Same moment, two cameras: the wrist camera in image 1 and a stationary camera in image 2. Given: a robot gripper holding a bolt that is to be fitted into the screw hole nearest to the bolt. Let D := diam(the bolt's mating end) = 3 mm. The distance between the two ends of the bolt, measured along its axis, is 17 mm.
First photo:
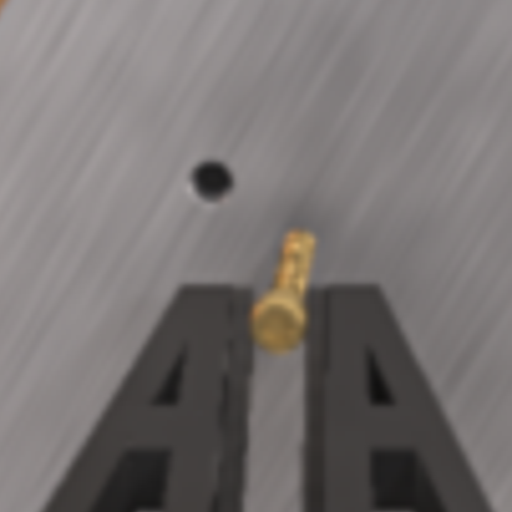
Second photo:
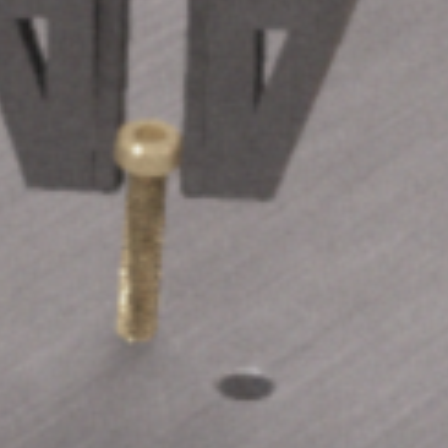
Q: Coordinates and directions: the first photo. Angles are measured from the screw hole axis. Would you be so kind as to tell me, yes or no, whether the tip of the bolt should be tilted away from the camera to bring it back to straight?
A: No

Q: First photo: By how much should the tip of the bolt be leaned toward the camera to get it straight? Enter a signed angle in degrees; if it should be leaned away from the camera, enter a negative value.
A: 3°

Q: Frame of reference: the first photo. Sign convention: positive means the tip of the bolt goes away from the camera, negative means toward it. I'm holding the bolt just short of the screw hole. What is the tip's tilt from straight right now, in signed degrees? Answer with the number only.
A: 3

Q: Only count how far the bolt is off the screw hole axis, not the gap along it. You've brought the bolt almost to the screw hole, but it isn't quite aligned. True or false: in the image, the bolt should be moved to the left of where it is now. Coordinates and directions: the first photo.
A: True

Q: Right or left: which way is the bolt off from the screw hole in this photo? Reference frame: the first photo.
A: It's off to the right.

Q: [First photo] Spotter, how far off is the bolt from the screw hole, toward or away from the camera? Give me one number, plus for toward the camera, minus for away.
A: -3.9 mm

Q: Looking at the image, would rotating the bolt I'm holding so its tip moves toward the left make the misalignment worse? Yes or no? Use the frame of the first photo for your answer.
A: No

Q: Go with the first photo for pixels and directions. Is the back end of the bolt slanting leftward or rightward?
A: It slants leftward.
